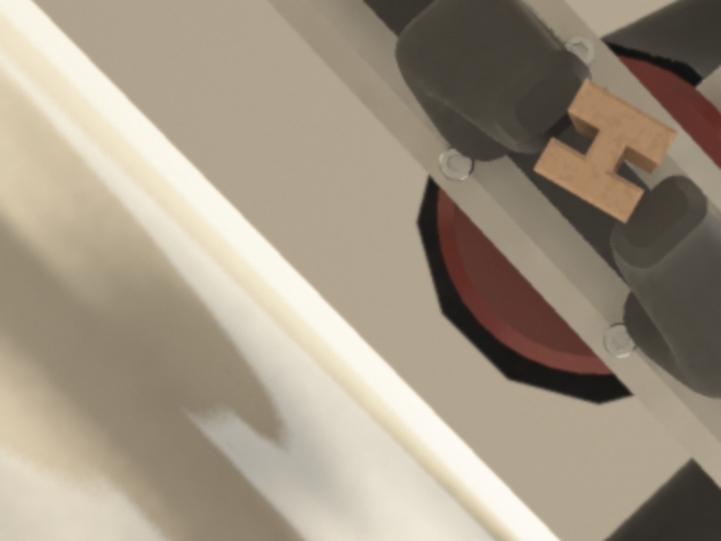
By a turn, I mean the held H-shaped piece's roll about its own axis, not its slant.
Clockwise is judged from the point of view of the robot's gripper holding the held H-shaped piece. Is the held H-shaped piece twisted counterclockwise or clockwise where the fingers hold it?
Clockwise
